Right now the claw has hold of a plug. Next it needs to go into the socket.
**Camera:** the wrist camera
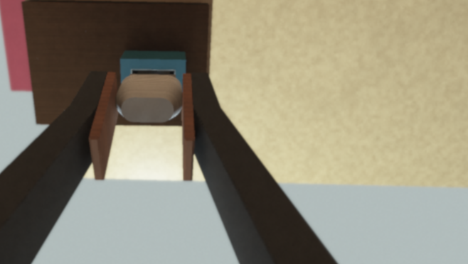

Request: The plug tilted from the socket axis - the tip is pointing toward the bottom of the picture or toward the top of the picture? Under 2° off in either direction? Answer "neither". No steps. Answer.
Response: neither

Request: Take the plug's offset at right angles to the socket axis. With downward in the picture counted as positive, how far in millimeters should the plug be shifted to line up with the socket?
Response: +2.0 mm

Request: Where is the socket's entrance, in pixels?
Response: [153, 77]

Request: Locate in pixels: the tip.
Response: [153, 81]

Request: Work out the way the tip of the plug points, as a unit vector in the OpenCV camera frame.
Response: [-0.02, -0.37, 0.93]

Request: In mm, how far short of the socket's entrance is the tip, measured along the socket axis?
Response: 12.2 mm

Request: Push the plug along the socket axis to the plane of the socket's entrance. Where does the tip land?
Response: [154, 71]

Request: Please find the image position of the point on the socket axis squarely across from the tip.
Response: [151, 87]
